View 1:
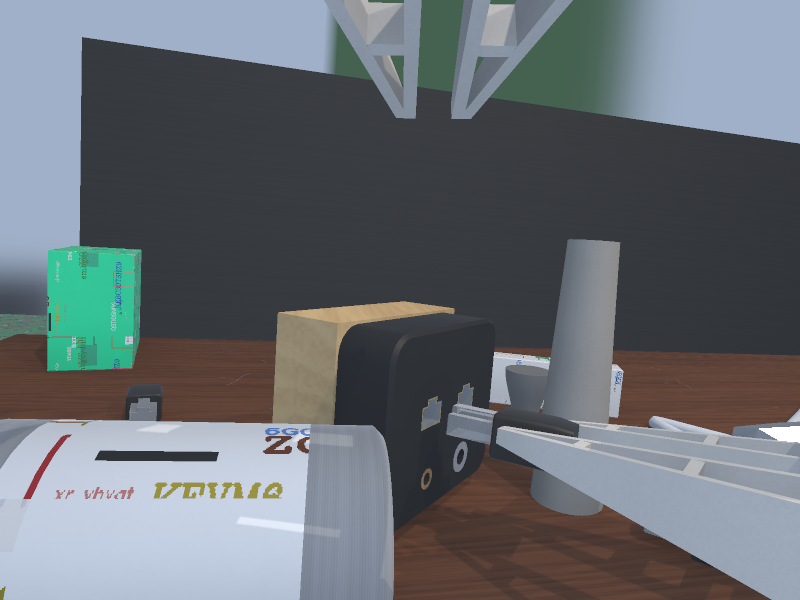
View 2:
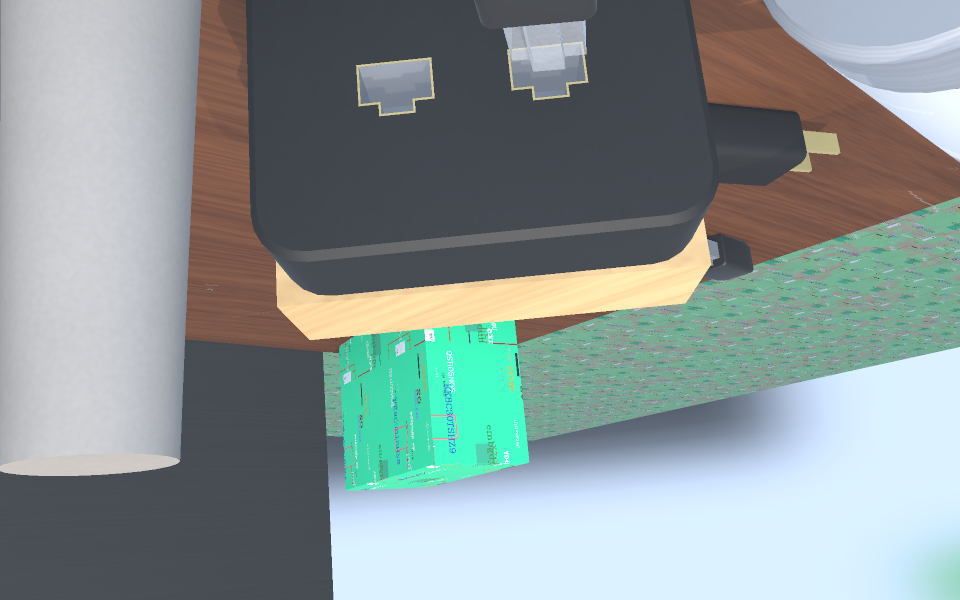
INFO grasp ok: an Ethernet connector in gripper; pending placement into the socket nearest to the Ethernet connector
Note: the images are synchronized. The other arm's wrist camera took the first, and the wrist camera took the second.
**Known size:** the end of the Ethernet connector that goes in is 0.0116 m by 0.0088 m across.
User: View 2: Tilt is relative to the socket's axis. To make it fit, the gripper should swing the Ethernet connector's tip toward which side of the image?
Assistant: Left
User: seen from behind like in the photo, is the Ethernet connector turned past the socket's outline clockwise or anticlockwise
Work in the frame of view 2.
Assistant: clockwise
